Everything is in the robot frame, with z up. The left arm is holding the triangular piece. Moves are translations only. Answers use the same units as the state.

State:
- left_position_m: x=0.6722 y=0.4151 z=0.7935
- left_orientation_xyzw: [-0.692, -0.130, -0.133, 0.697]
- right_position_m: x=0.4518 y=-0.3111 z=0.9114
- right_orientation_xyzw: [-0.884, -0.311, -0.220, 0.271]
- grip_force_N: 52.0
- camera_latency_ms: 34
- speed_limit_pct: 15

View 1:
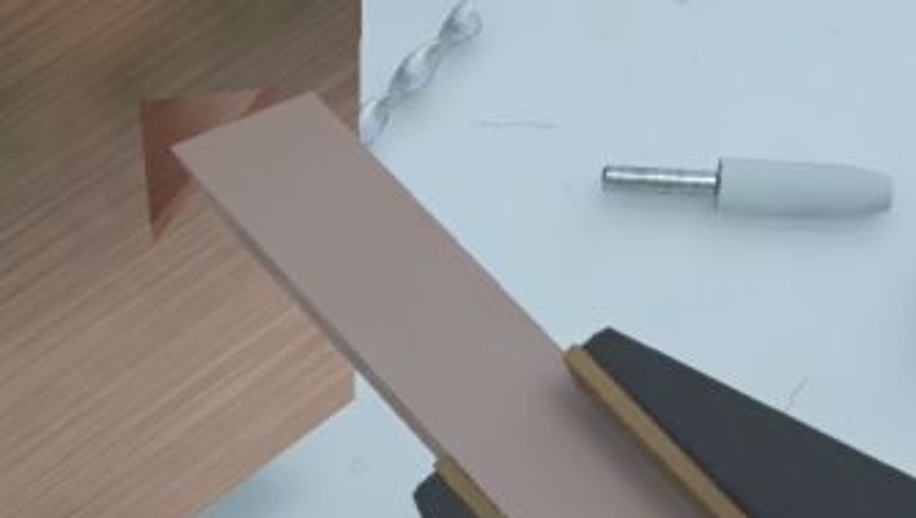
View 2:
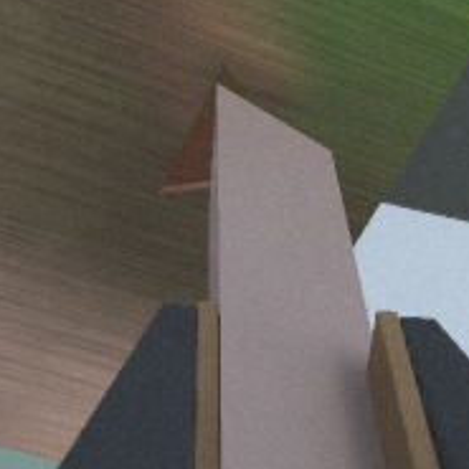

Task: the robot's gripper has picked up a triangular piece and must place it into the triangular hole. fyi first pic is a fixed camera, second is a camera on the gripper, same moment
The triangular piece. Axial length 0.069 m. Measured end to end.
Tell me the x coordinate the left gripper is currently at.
0.6722 m
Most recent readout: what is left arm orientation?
[-0.692, -0.130, -0.133, 0.697]
